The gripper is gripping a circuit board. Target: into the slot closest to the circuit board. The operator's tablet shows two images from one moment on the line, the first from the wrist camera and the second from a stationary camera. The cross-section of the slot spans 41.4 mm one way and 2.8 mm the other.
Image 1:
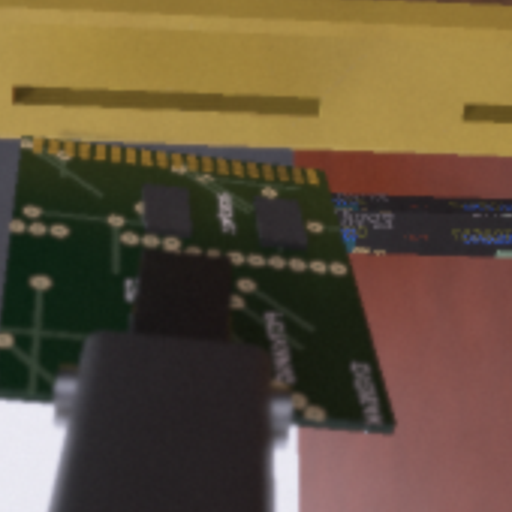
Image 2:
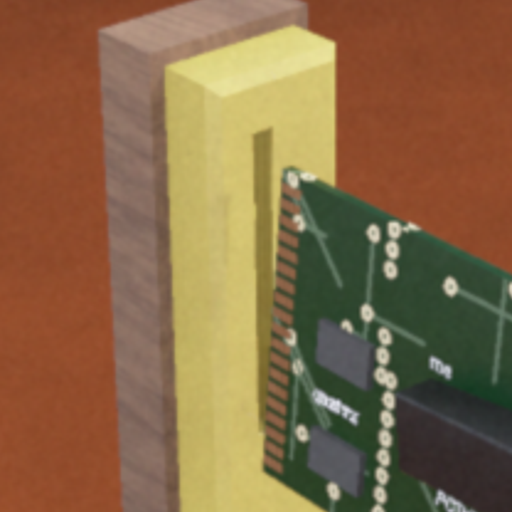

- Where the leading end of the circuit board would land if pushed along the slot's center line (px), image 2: [238, 301]

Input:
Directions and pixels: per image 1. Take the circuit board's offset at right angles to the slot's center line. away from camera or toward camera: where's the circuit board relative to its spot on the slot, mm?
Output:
away from camera, 4 mm
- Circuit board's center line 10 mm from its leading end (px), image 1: [178, 199]
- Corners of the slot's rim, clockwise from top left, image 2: [253, 134], [272, 128], [276, 427], [259, 434]
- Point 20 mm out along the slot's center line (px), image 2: [370, 343]
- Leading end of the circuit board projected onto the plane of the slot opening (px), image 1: [172, 128]
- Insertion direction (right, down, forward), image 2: [-0.54, -0.39, 0.74]

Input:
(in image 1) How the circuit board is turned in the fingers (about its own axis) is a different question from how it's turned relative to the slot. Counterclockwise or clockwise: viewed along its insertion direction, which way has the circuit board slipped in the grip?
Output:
It has slipped clockwise in the grip.
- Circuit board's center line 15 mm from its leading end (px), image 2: [355, 367]
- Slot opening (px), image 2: [265, 285]
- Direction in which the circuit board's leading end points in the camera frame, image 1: [-0.05, -0.50, 0.86]
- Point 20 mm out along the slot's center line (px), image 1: [175, 183]
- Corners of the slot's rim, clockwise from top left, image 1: [13, 86], [321, 98], [318, 116], [13, 104]
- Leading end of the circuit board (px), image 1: [174, 157]
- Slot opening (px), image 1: [168, 101]

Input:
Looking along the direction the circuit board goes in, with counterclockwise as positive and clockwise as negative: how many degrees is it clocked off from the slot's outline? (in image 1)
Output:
-5.3°

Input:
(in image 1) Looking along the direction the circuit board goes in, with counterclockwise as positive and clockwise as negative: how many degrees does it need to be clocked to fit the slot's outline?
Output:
5.3°

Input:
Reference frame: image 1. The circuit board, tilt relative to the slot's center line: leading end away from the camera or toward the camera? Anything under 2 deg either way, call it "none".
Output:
none
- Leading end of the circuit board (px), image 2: [275, 322]
